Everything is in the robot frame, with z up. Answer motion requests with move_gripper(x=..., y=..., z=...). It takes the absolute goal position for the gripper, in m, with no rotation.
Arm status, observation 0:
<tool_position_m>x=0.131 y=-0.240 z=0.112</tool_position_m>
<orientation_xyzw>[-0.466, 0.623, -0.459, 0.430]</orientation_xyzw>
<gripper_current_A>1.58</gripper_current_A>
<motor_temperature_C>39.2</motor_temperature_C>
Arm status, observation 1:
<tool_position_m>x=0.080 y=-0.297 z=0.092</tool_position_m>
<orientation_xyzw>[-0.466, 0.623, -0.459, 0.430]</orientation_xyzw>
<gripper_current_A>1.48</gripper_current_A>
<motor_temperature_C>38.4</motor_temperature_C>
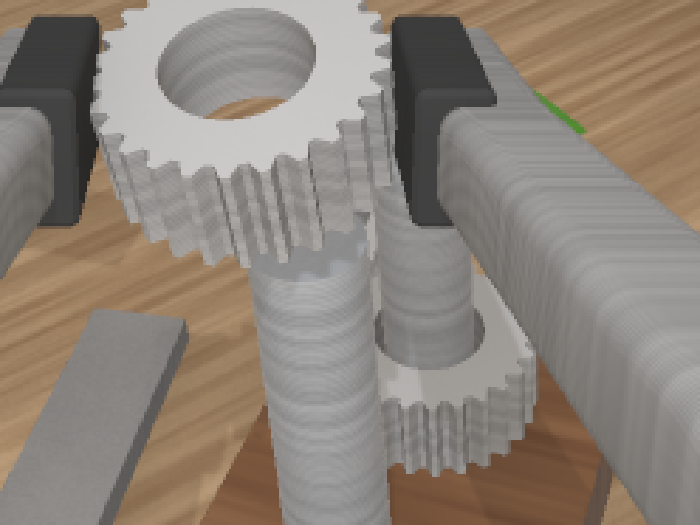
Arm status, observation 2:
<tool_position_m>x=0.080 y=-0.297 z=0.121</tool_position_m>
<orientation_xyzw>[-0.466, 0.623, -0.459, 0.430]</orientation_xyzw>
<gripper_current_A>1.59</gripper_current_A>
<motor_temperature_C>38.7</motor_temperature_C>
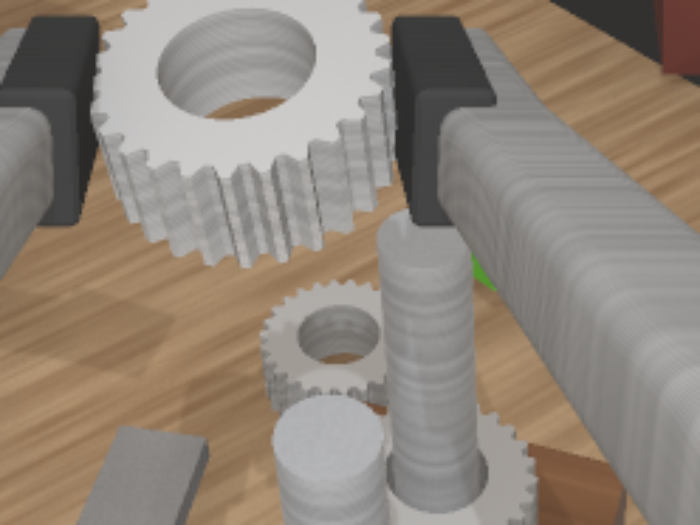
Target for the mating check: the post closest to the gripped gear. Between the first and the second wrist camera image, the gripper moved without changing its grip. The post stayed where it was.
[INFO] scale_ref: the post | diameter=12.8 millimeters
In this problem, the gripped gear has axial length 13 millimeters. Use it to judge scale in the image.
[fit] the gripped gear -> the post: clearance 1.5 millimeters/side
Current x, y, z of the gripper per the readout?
x=0.080 y=-0.297 z=0.121
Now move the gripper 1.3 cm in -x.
move_gripper(x=0.067, y=-0.297, z=0.121)
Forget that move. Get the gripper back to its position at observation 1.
move_gripper(x=0.080, y=-0.297, z=0.092)
